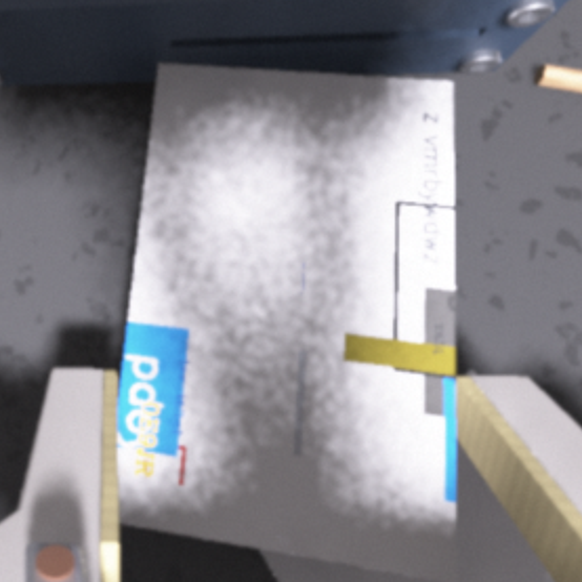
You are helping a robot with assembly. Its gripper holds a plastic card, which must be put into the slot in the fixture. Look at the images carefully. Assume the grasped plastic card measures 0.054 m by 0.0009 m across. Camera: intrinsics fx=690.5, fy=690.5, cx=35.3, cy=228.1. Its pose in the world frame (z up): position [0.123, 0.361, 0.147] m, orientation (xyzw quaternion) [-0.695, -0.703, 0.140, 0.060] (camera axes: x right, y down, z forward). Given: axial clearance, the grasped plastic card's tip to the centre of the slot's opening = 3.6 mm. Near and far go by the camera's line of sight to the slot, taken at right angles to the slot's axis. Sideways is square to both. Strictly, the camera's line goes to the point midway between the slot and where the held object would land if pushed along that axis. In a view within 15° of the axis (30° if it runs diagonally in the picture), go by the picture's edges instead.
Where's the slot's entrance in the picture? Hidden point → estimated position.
[323, 38]
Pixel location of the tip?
[299, 72]
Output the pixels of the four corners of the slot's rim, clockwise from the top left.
[171, 39], [487, 28], [479, 37], [170, 47]
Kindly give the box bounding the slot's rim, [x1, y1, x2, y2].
[170, 28, 487, 47]
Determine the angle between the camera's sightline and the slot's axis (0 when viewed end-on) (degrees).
60 degrees
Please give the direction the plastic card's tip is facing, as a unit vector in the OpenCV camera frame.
[0.15, -0.95, 0.26]
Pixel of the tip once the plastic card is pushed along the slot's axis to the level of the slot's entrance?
[298, 56]
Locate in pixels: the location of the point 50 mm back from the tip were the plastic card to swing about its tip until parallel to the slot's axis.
[323, 331]
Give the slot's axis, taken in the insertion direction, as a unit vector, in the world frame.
[-1.00, 0.00, 0.00]
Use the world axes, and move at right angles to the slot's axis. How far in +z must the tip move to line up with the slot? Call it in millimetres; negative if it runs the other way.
6
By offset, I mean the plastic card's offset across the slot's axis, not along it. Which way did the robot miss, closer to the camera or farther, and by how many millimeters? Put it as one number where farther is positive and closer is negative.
+5 mm
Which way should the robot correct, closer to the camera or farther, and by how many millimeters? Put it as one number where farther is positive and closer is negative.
-5 mm
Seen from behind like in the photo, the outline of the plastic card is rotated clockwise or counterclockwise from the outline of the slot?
counterclockwise
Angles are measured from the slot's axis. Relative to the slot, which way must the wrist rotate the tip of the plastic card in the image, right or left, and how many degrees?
Left, 7 degrees
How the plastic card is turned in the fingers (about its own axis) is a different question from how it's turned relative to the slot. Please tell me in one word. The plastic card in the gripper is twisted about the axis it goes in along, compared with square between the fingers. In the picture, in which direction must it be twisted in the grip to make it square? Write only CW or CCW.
CW
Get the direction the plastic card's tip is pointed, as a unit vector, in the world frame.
[-0.99, 0.13, 0.00]
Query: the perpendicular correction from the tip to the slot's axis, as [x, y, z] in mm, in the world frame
[0.0, 3.0, 6.1]
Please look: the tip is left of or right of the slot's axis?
Left
